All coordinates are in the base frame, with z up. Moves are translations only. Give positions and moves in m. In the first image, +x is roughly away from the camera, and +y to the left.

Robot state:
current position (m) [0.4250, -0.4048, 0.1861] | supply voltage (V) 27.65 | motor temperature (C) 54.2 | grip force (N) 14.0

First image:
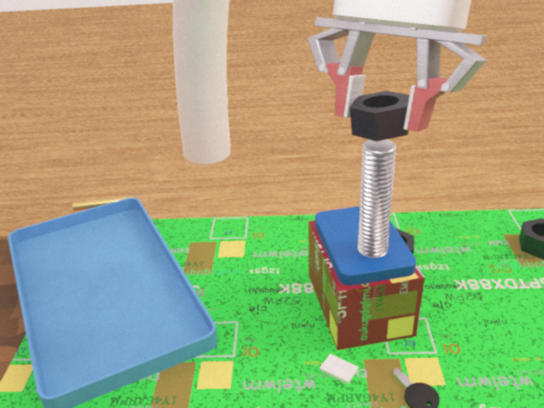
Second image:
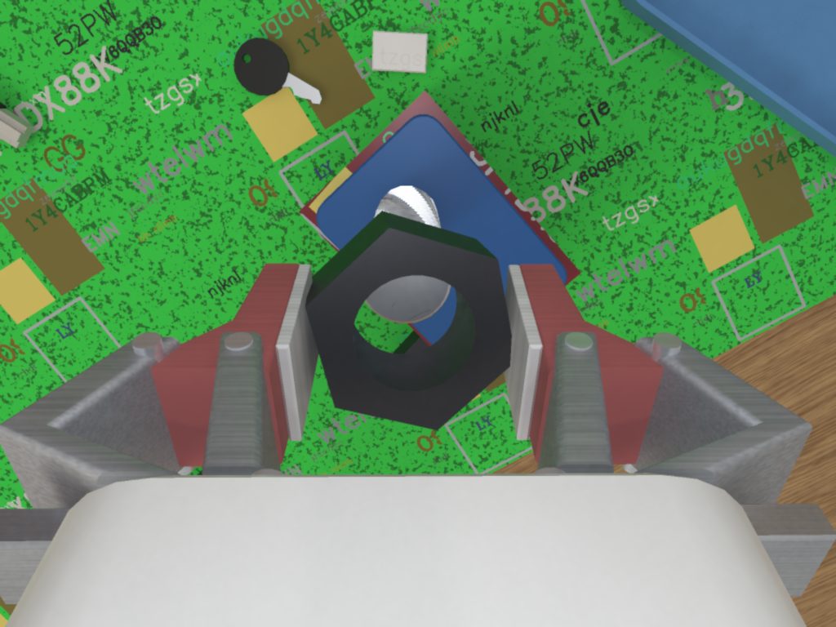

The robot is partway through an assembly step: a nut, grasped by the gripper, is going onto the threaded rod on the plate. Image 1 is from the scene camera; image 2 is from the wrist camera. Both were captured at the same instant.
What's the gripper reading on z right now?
0.1861 m
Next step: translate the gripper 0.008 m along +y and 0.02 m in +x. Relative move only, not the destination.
[0.0200, 0.0080, 0.0000]
